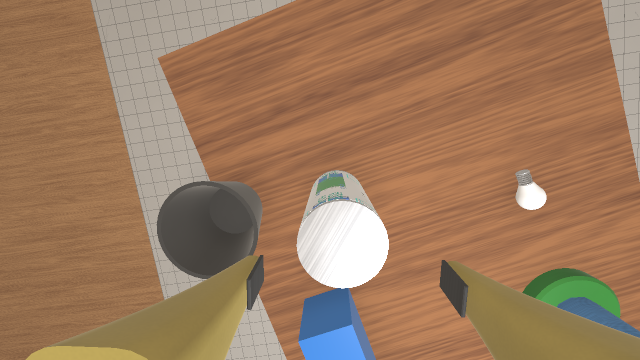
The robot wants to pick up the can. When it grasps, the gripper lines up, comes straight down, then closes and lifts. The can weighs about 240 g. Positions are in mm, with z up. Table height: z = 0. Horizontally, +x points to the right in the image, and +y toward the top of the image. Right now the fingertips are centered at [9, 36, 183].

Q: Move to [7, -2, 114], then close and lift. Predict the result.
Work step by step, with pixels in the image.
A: Open fingertips: [286, 274] and [396, 277]
Their height above the table: 114 mm
Way in: clear.
The fingers overlap it by 20 mm from their tips.
They meet a corner or a slope.
That's too steep for friction to hold.
Answer: It slips out as the fingers close.

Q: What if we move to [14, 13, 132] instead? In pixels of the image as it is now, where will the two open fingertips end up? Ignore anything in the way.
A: [292, 266] and [414, 269]

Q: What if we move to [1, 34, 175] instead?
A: [250, 264] and [414, 268]
